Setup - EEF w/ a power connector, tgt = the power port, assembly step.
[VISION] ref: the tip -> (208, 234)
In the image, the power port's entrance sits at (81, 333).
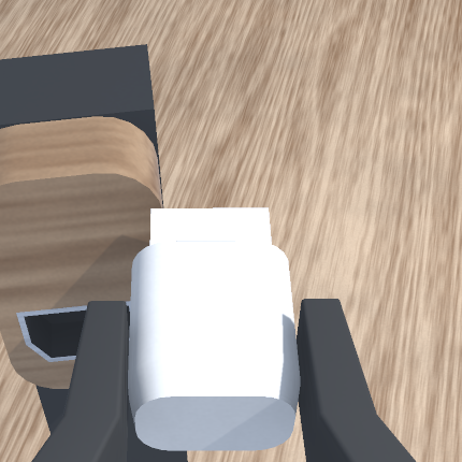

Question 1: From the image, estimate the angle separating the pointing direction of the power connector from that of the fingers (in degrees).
7
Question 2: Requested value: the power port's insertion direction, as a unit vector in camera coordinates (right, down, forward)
[-0.08, -0.80, 0.60]
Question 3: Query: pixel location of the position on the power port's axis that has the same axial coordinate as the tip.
(81, 341)
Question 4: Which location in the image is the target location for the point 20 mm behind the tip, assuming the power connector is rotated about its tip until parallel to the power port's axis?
(221, 321)
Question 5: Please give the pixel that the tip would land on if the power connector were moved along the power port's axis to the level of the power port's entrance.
(207, 225)
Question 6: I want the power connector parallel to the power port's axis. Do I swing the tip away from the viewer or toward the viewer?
Away
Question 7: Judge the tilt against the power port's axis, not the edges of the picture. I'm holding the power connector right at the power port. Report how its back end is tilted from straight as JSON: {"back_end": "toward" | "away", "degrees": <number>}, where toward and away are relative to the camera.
{"back_end": "away", "degrees": 2}
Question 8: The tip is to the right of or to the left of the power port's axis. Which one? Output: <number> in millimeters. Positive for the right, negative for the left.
24
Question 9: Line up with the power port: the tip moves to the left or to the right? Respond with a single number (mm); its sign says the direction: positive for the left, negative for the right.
24
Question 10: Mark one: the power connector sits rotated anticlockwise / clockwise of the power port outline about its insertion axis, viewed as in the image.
clockwise
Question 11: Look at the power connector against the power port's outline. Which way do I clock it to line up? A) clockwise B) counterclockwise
B
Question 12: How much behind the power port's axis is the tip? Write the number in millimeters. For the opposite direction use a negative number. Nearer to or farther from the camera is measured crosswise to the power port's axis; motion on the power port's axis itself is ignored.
-25
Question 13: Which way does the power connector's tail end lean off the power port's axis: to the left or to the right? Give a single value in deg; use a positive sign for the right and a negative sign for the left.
-5
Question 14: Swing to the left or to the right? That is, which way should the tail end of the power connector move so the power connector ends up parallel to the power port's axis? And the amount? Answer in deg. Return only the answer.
5° right
